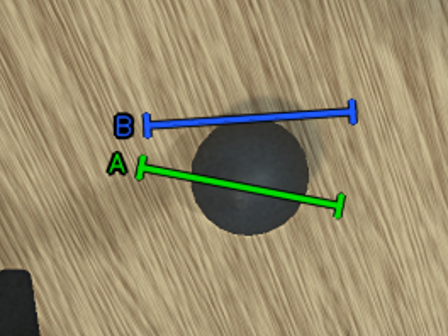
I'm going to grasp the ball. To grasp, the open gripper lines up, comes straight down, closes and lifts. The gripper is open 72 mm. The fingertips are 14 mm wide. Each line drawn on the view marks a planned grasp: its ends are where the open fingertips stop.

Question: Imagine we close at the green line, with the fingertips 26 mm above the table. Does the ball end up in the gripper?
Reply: Yes.
